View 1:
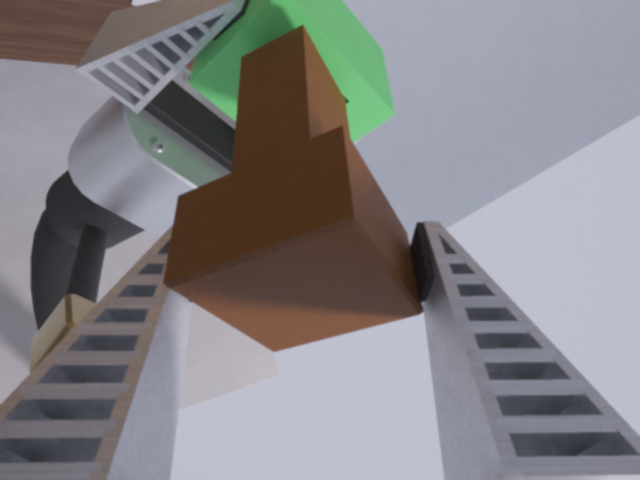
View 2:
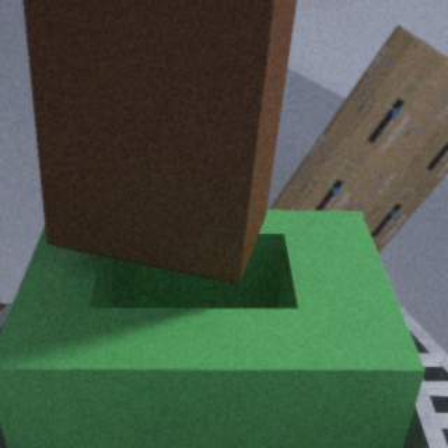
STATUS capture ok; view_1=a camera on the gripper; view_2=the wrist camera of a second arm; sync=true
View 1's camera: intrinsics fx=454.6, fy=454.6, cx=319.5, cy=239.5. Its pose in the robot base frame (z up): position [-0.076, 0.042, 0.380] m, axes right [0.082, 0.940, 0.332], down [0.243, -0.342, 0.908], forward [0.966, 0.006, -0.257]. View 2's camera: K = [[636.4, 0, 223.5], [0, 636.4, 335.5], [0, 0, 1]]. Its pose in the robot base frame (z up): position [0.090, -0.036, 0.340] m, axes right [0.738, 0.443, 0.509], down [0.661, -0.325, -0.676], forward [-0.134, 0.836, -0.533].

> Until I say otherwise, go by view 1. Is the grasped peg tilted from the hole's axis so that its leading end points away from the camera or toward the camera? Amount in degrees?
Toward, 3°

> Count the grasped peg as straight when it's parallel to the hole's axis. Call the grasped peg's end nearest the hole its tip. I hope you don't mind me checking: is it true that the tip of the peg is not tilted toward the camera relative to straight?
No

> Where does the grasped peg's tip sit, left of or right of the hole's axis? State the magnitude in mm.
Left, 0.3 mm

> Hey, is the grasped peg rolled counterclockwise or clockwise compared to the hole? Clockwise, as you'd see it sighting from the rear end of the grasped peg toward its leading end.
Clockwise

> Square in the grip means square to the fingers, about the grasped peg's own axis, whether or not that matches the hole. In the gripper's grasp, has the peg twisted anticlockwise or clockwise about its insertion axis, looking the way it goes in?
Anticlockwise

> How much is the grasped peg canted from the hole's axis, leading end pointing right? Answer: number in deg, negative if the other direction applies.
-2

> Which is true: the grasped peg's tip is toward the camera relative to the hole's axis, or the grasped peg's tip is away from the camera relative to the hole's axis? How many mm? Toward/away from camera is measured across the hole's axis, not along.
Toward, 7.5 mm

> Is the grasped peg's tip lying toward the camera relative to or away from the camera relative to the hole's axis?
Toward

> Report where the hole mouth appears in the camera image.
(296, 91)

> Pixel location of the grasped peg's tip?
(295, 77)

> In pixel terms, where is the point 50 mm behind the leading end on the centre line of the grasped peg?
(300, 188)

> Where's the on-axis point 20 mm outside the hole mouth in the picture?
(295, 127)

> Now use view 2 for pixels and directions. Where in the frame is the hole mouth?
(195, 267)

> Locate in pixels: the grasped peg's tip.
(163, 235)

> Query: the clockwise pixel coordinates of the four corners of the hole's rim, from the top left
(107, 232), (284, 233), (298, 308), (88, 307)

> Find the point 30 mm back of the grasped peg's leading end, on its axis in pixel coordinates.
(169, 44)

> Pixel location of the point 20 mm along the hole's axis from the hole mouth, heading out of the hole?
(194, 149)

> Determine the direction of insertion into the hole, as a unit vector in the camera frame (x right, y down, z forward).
[-0.02, 0.78, 0.62]

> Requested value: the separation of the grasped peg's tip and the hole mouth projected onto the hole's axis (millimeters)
3.1 mm

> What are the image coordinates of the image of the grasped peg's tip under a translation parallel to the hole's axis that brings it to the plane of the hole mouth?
(163, 250)

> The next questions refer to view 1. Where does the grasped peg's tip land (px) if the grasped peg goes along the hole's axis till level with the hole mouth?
(295, 72)

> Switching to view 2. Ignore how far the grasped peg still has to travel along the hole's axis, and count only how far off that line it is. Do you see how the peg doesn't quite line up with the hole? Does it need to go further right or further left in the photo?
It needs to go further right.

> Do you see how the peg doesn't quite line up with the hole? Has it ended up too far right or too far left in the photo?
It's ended up too far left.
